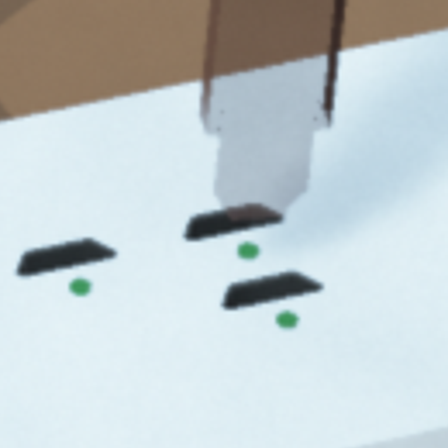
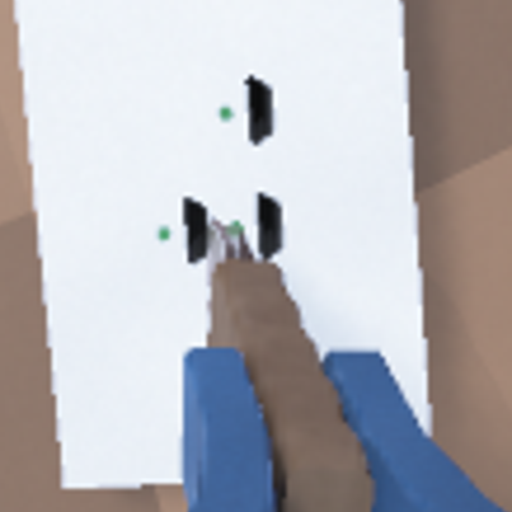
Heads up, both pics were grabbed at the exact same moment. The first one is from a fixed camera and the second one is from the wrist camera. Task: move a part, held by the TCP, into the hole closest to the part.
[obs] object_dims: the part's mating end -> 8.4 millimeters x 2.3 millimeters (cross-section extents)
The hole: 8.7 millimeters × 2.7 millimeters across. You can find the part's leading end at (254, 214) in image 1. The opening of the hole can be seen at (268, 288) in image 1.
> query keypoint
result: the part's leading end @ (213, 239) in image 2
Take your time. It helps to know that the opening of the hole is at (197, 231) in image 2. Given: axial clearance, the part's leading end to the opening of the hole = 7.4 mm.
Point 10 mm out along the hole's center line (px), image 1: (275, 202)
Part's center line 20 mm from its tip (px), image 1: (275, 23)
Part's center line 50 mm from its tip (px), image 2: (281, 423)
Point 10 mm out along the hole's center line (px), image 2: (201, 254)
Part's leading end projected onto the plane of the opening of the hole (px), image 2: (210, 222)
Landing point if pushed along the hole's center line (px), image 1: (250, 278)
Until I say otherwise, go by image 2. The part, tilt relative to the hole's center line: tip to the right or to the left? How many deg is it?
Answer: Left, 3.8°
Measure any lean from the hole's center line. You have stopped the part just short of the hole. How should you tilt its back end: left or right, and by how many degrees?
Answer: Left, 3.8°
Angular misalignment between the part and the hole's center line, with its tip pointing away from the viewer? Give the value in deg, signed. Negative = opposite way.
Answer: -3.8
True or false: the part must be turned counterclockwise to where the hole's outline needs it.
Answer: True
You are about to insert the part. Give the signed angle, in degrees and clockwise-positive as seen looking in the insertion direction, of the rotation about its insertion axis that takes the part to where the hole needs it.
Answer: -8.9°
